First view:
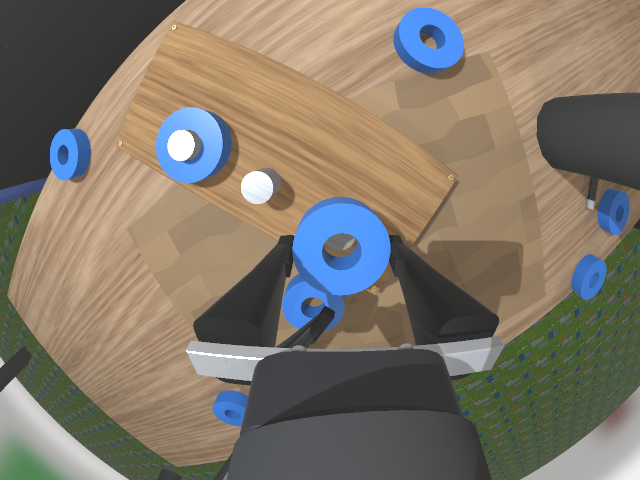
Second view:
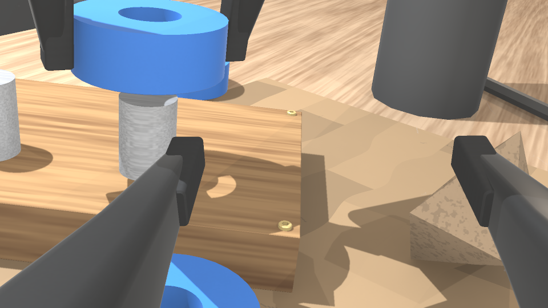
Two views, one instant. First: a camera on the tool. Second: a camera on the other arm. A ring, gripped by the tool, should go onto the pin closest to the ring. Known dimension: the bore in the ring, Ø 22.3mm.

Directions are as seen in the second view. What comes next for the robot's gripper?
It's lined up and straight, so guide it straight on.
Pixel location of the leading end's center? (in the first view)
[340, 240]
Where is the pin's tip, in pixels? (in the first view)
[339, 235]
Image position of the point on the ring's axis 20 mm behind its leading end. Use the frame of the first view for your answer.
[341, 251]
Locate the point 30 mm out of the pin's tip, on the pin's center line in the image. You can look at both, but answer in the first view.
[341, 251]
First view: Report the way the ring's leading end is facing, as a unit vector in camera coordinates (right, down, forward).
[0.04, -0.33, 0.94]
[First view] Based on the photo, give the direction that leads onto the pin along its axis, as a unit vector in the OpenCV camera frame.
[0.04, -0.33, 0.94]
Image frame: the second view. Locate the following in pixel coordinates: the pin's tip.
[148, 96]
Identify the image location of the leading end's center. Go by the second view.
[149, 69]
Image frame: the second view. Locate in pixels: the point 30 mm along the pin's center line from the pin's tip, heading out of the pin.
[149, 17]
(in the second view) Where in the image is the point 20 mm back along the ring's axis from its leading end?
[150, 15]
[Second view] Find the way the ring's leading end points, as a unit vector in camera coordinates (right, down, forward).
[-0.11, 0.90, 0.42]
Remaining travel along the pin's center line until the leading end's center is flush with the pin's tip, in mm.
10.7 mm
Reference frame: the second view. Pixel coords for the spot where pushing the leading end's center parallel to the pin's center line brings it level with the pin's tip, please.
[148, 96]
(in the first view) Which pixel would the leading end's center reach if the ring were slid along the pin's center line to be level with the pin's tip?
[339, 235]
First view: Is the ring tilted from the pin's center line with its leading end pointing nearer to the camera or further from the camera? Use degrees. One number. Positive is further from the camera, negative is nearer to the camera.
0.0
